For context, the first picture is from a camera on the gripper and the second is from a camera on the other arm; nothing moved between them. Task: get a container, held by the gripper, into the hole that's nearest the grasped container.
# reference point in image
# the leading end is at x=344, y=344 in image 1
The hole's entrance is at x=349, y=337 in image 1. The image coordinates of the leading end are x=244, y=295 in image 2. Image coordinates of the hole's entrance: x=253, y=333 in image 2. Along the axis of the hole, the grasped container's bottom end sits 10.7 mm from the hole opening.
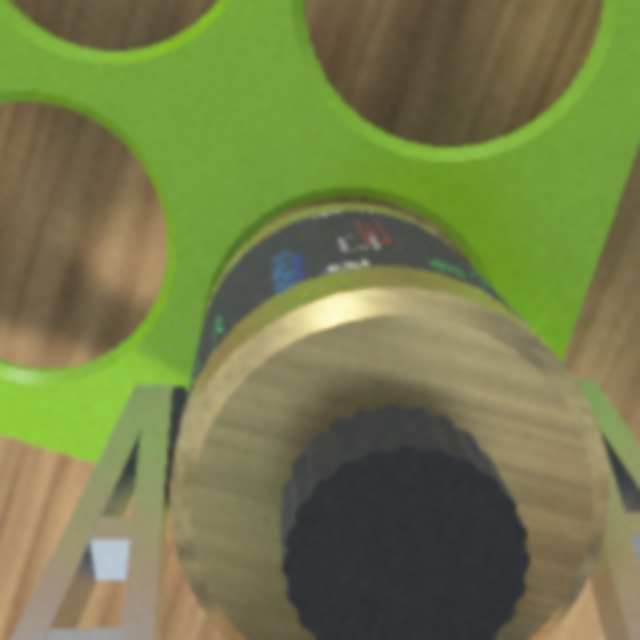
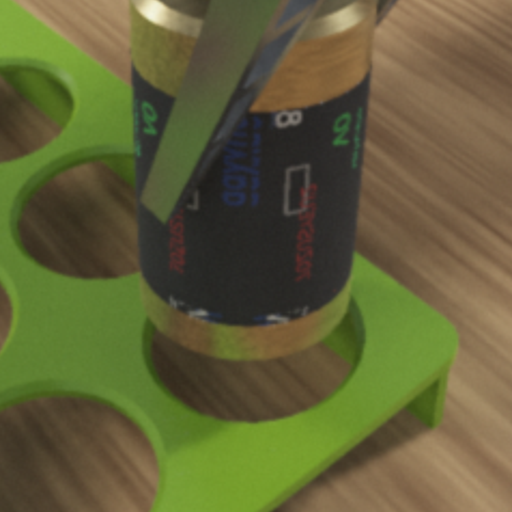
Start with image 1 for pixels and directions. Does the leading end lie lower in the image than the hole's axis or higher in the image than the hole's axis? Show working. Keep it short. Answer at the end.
Leading end at x=344, y=344, hole at x=349, y=337
Gap along the axis ≈ 10.7 mm
Pushed straight in, it lands at x=350, y=327
Its miss has a component of 9.7 px toward the top of the picture
Scale that way ≈ 6.47 px/mm
Offset = 9.7 / 6.47 = 1.5 mm
Final answer: higher

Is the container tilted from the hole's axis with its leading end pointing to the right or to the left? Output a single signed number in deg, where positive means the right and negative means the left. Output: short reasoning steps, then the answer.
Leading end at x=344, y=344
50 mm back along its center line: x=375, y=452
If it were straight, that would be at x=306, y=457
The difference has a component of 68.0 px to the right
At about 9.55 px/mm, that's 68.0 / 9.55 = 7.1 mm
Its tail end leans asin(7.1 / 50) = 8° that way, so its leading end points to the left
Final answer: -8

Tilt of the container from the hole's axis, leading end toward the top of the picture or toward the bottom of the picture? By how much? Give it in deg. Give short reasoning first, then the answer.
Leading end at x=344, y=344
50 mm back along its center line: x=375, y=452
If it were straight, that would be at x=306, y=457
The difference has a component of 6.1 px toward the top of the picture
At about 9.07 px/mm, that's 6.1 / 9.07 = 0.7 mm
Its tail end leans asin(0.7 / 50) = 1° that way, so its leading end points toward the bottom of the picture
Final answer: down, 1 degree

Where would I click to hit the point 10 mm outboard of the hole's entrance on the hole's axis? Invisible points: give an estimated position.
x=344, y=353

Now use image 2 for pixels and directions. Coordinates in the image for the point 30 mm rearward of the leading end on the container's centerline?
x=248, y=167

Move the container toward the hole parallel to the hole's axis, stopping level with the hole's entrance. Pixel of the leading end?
x=247, y=330

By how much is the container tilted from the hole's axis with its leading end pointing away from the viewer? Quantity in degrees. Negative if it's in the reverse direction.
-7
